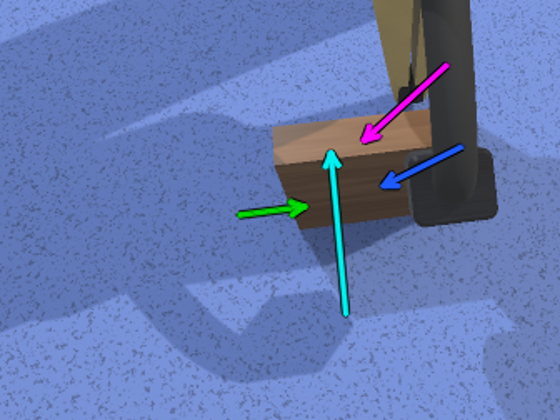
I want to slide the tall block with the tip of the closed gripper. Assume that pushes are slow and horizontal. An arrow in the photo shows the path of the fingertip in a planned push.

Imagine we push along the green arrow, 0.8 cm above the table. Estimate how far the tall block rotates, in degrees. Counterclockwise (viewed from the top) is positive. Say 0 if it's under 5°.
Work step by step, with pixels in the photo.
The push goes from (239, 214) to (304, 206).
In the photo, it goes mostly right.
The center of mass is at (364, 174). Projected to the push's height, it's at (366, 198).
The push's line passes through the center of mass.
Pushing right, through the center of mass, slides it with almost no turn.
Answer: 0
